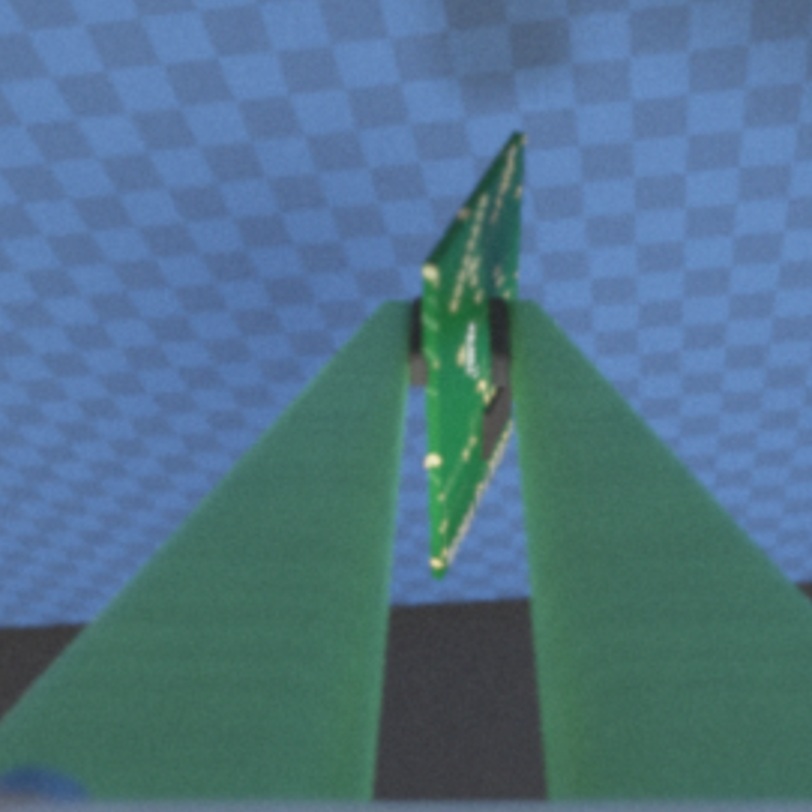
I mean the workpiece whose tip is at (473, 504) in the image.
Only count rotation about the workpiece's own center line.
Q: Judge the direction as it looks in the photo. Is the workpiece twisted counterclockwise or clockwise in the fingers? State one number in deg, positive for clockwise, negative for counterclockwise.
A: 23
